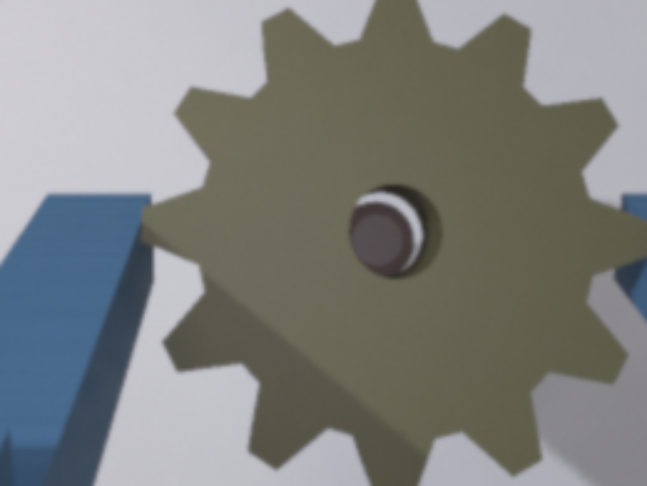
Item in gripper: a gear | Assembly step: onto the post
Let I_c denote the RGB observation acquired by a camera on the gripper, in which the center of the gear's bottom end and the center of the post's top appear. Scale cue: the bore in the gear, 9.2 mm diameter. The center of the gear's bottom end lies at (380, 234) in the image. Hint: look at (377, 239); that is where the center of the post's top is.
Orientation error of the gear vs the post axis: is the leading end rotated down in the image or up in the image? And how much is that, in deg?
0°

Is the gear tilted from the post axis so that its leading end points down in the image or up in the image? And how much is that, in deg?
0°
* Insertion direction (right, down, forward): [0.00, 0.20, 0.98]
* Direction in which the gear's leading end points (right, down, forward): [0.00, 0.19, 0.98]

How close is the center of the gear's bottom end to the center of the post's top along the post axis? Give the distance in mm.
Can't tell exactly from nearly end-on: roughly 0 to 3 mm. A look from the side would help.
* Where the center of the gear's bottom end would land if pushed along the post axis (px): (380, 234)
